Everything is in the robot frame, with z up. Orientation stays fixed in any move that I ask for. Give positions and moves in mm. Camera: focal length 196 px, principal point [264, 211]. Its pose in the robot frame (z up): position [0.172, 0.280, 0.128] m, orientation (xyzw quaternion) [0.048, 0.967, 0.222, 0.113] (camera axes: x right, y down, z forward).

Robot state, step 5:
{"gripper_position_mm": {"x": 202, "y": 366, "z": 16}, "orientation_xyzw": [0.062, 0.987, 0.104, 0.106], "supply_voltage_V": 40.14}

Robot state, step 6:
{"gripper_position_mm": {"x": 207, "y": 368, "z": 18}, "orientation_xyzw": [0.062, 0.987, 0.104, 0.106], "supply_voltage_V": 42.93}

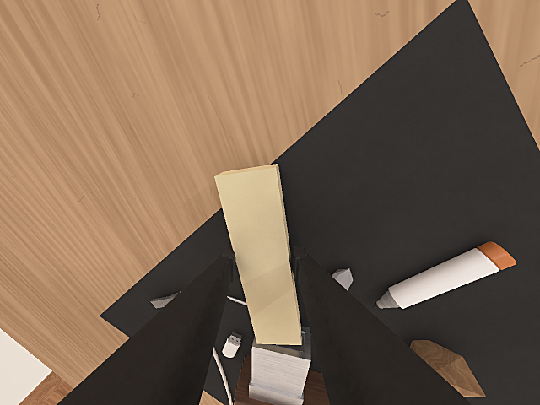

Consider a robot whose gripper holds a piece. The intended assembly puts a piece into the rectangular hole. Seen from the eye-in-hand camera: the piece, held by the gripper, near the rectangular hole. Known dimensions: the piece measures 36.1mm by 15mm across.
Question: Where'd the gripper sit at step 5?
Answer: {"x": 202, "y": 366, "z": 16}
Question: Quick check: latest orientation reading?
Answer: [0.062, 0.987, 0.104, 0.106]
